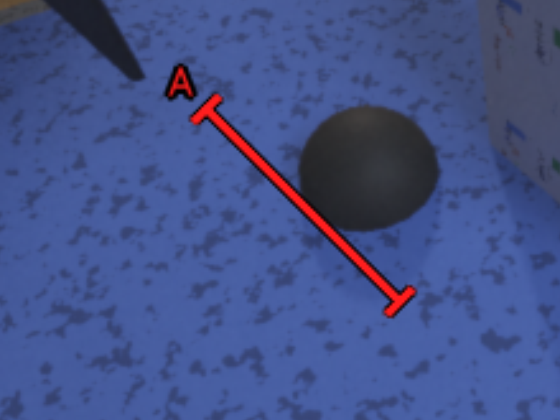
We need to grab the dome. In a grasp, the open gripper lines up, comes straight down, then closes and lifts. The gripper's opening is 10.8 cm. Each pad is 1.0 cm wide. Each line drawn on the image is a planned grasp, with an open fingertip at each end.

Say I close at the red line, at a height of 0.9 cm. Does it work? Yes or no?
No
